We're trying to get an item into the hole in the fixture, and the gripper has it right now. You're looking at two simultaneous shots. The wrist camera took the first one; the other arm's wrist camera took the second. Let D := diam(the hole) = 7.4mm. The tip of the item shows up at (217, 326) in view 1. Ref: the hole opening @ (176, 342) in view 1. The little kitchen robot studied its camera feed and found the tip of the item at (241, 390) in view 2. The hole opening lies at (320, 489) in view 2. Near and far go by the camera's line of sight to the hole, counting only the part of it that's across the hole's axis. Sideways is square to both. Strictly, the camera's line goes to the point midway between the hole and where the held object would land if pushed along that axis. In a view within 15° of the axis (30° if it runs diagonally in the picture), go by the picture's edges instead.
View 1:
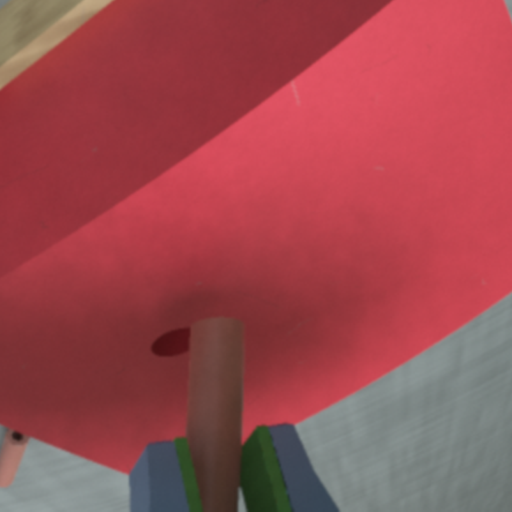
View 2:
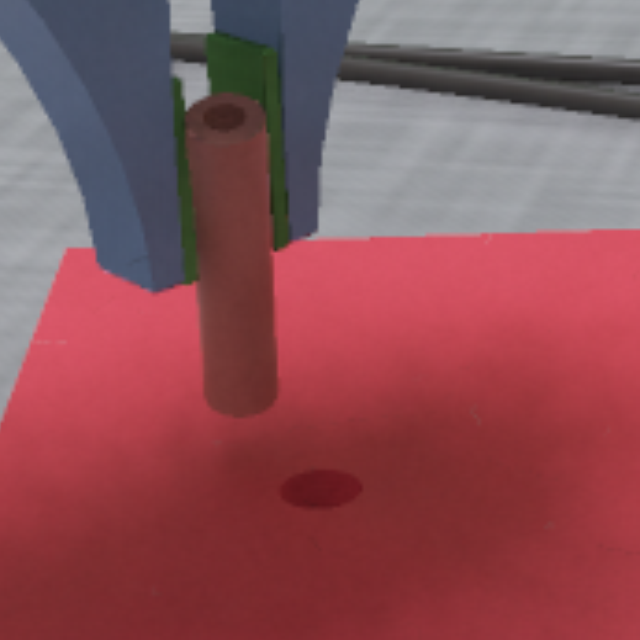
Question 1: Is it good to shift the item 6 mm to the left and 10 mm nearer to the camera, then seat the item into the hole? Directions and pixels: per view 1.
Not yet. That move goes the wrong way. Swing the item's rear end 16.5° to the right and 9.7° nearer to the camera, pivoting on its tip. Move the item 6 mm to the left and 10 mm further from the camera. Then guide it straight in.
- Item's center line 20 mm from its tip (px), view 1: (210, 484)
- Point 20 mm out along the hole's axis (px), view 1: (208, 470)
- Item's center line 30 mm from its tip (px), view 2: (225, 130)
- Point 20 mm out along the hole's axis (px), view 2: (307, 280)
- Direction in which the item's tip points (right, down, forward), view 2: [0.03, 0.71, 0.70]
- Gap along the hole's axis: 5 mm
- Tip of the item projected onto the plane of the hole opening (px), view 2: (245, 444)
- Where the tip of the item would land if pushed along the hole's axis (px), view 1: (206, 292)
